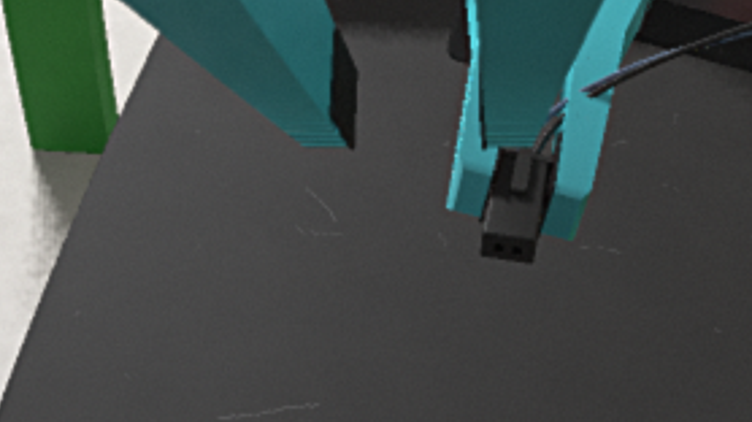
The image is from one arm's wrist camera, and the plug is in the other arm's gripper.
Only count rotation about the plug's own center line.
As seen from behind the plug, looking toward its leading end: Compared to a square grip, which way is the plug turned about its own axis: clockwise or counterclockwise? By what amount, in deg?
8 deg clockwise
